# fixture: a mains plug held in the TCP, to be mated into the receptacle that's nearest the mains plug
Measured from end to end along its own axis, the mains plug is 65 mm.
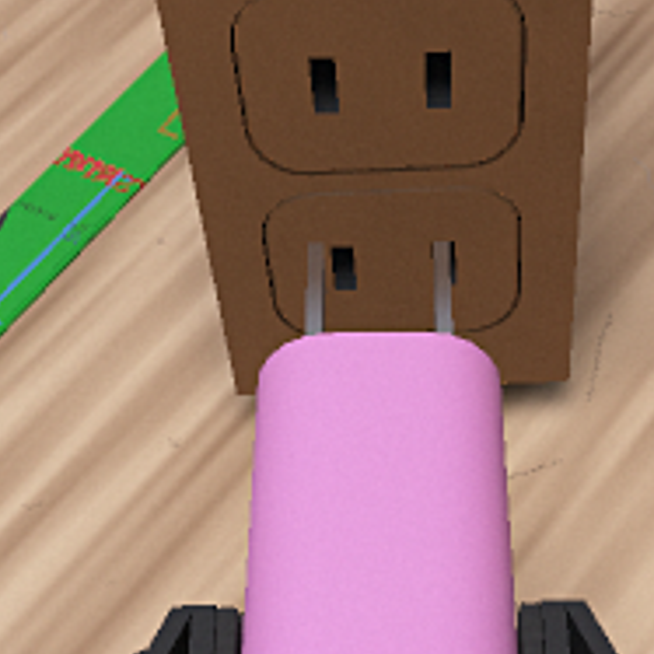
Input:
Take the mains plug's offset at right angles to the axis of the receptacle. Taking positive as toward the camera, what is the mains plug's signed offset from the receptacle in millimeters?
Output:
-0.8 mm
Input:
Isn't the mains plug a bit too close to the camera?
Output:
No
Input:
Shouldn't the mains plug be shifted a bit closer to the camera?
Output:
Yes
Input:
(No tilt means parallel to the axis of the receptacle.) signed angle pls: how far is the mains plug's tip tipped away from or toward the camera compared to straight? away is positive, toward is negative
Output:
+4°
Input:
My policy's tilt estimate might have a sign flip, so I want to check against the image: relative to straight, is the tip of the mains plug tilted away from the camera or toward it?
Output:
The tip is tilted away from the camera.
